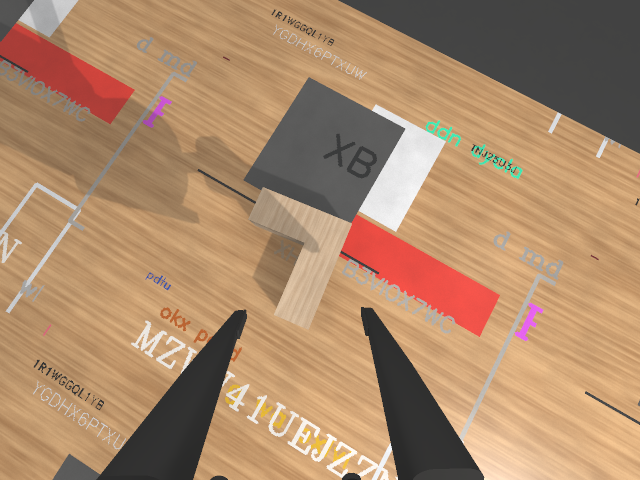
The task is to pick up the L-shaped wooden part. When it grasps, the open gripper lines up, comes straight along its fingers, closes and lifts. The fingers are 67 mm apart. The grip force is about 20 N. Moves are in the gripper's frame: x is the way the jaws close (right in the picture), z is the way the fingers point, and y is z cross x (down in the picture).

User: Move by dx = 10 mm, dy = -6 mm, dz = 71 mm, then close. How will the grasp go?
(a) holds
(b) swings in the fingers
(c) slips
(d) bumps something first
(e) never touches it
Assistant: a

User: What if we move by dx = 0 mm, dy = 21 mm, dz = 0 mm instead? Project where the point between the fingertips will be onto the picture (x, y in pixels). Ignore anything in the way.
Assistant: (305, 340)
